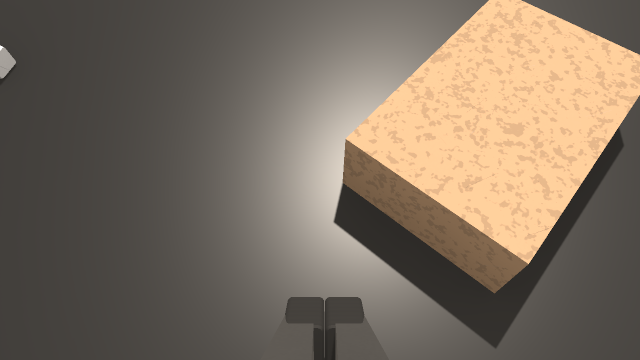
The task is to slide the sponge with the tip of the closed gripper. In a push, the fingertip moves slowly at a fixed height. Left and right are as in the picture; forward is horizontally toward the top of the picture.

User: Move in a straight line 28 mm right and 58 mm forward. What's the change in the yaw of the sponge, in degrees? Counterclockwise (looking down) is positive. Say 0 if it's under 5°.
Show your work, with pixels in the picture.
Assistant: The push goes from [324, 329] to [405, 151].
In the picture, it goes mostly up.
The center of mass is at [497, 124].
The push's line passes left of the center of mass.
Pushing up, left of the center of mass, turns it clockwise.
Answer: -13
